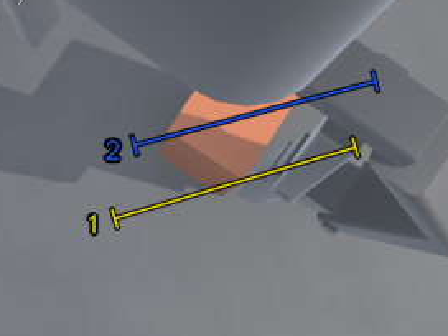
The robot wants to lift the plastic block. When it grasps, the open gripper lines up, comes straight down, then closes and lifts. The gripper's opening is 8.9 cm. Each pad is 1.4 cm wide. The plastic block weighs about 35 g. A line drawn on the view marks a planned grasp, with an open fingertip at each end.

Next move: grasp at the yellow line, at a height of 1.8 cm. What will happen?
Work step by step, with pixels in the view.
Open fingertips: (114, 218) and (355, 147)
Way in: clear.
The fingers overlap it by 2.3 cm from their tips.
They meet a corner or a slope.
That's too steep for friction to hold.
Answer: It slips out as the fingers close.
